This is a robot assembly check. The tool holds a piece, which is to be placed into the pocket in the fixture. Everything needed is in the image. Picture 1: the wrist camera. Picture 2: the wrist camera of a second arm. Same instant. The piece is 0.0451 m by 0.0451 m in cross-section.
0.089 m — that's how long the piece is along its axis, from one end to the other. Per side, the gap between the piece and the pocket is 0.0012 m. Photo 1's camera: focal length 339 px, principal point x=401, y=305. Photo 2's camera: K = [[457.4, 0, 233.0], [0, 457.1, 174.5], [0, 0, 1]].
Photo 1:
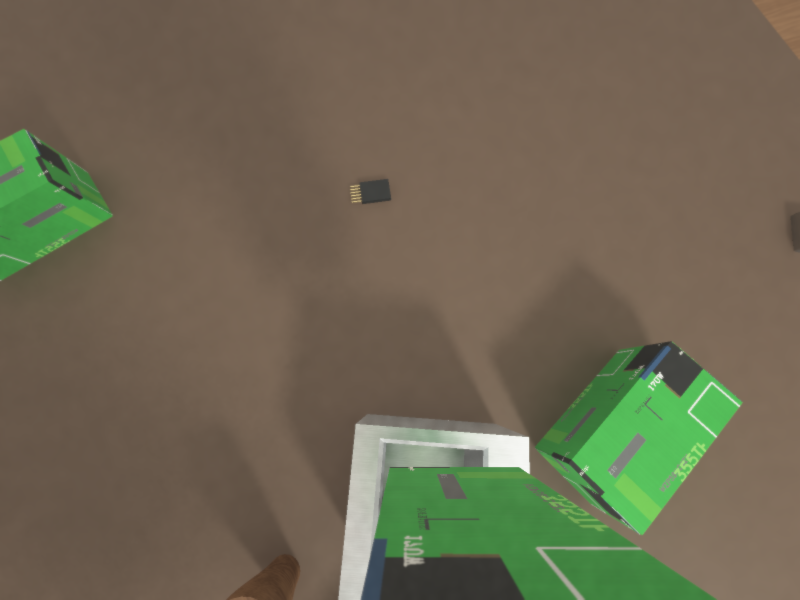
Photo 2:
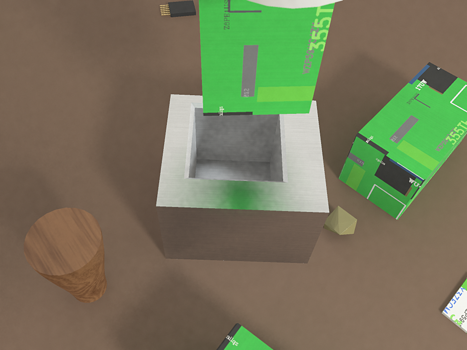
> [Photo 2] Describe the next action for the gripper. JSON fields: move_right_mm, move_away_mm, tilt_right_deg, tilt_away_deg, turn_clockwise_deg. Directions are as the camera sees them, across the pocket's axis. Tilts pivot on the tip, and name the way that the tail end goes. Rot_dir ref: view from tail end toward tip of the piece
{"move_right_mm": -4.7, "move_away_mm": -2.2, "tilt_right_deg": 1, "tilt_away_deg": -1, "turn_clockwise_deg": 4}
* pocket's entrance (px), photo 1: x=431, y=502
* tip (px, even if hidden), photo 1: x=456, y=539
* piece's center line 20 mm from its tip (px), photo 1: x=467, y=570
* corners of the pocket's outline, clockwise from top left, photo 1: x=383, y=443, x=484, y=451, x=482, y=567, x=374, y=558
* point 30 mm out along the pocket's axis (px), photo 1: x=438, y=530
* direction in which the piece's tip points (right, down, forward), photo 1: [0.01, 0.25, 0.97]
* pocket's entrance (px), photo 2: x=236, y=140
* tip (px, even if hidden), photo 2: x=252, y=79
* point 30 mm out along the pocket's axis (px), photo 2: x=240, y=100
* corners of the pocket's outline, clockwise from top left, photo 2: x=194, y=105, x=279, y=108, x=283, y=179, x=188, y=175
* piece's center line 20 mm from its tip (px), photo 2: x=255, y=43
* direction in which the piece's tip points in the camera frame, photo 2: [-0.03, 0.58, 0.81]
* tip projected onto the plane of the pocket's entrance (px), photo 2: x=246, y=137
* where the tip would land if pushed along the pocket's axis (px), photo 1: x=441, y=499
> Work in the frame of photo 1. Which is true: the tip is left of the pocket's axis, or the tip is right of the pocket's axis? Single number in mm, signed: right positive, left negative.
5
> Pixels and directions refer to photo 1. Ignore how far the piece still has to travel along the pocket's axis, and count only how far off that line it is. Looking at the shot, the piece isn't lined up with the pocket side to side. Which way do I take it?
Left
